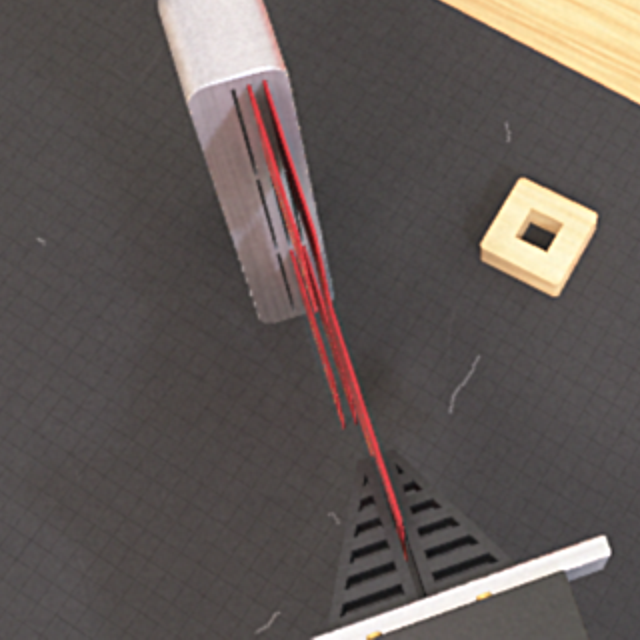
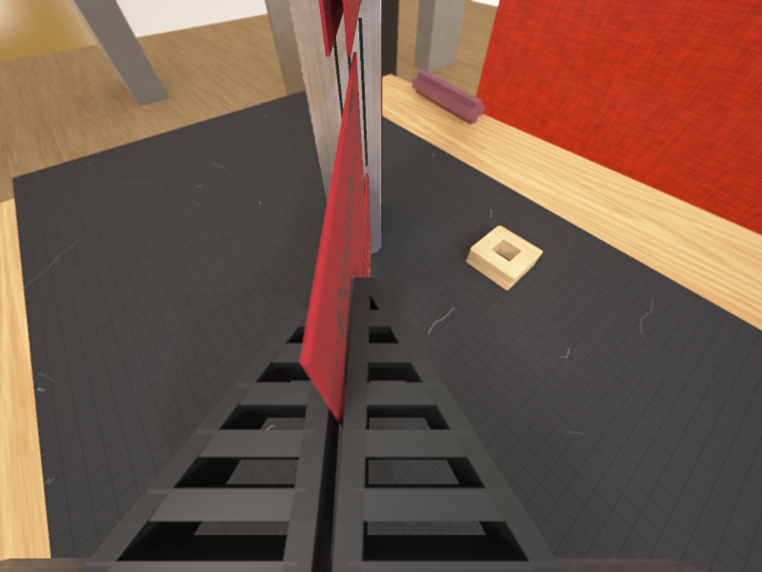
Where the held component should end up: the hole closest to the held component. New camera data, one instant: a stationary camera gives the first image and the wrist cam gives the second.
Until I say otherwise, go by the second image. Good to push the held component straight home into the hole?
Yes. It's lined up and straight, so slide it straight in.
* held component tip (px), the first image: [323, 295]
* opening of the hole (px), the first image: [294, 208]
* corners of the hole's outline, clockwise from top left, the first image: [284, 173], [288, 172], [304, 239], [300, 240]
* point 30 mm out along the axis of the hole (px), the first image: [320, 285]
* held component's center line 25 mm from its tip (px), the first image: [345, 362]
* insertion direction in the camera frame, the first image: [-0.34, -0.84, 0.42]
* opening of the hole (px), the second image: [364, 106]
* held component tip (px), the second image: [360, 149]
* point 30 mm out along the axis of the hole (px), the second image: [361, 144]
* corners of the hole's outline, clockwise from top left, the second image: [358, 21], [362, 21], [367, 164], [365, 164]
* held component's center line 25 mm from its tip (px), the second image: [357, 194]
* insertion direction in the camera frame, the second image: [0.00, -0.81, 0.58]
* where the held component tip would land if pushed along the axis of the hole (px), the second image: [364, 106]
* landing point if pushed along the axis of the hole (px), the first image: [294, 208]
